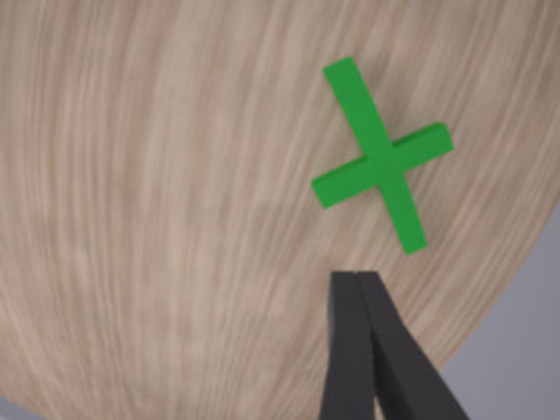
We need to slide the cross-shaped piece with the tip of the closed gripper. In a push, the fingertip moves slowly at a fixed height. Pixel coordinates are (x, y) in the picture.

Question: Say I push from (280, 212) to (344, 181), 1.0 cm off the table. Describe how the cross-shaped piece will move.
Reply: It slides along with almost no turn.
